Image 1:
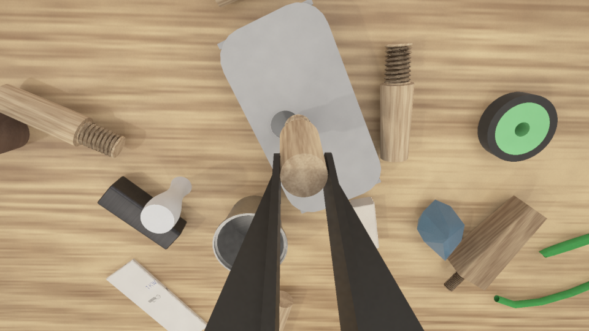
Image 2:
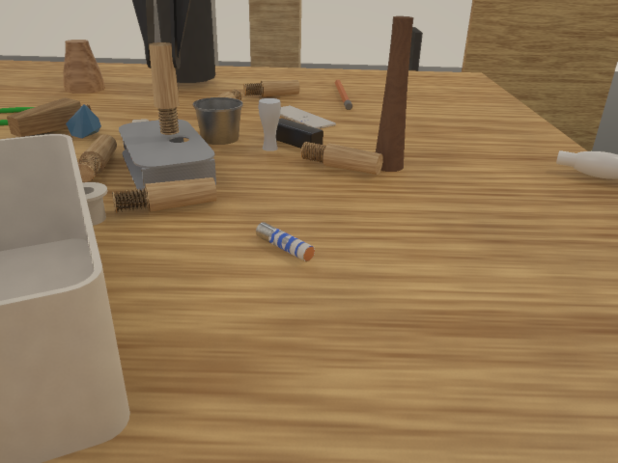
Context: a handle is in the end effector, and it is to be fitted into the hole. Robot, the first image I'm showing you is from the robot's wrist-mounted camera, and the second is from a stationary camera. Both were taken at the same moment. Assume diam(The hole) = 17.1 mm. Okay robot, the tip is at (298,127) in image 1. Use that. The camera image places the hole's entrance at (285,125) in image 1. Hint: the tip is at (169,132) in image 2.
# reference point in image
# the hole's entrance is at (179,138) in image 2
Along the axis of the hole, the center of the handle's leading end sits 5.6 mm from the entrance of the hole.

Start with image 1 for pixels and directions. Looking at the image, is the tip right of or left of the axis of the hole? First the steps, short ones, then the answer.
Tip at (298,127), hole at (285,125)
Gap along the axis ≈ 5.6 mm
Pushed straight in, it lands at (297,125)
Its miss has a component of 12.3 px right
Scale that way ≈ 1.7 px/mm
Offset = 12.3 / 1.7 = 7.2 mm
=> right
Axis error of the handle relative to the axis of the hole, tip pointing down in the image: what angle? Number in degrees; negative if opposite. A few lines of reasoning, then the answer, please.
Tip at (298,127)
50 mm back along its center line: (301,156)
If it were straight, that would be at (301,156)
The difference has a component of 0.0 px down in the image
At about 2.19 px/mm, that's 0.0 / 2.19 = 0.0 mm
Its tail end leans asin(0.0 / 50) = 0° that way
=> 0
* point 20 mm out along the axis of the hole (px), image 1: (285,134)
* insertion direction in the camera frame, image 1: [-0.02, -0.36, 0.93]
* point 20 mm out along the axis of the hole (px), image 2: (176,115)
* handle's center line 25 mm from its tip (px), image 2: (166,102)
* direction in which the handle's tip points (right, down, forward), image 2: [-0.02, 0.88, 0.47]
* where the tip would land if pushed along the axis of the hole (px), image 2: (170,138)
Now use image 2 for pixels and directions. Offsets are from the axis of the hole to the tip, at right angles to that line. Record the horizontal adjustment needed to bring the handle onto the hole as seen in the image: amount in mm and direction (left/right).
7.1 mm right
